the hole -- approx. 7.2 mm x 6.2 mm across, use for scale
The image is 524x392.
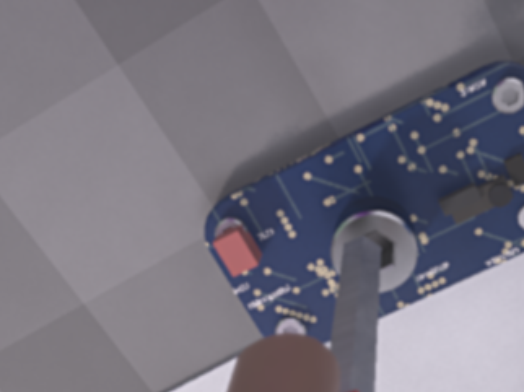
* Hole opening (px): [374, 253]
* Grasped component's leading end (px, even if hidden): [361, 254]
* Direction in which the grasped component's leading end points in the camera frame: [0.01, -0.52, 0.86]
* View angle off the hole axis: 20°
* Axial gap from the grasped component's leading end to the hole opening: 6 mm
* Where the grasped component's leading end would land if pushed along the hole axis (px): [362, 241]
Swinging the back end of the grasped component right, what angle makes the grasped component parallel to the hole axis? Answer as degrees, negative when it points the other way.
+1
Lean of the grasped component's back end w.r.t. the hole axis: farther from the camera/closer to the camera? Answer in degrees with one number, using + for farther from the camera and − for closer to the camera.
+6
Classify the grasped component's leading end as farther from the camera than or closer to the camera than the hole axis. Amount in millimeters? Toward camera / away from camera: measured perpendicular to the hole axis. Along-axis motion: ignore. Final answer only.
Closer, 2 mm
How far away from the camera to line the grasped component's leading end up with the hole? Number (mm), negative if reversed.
+2
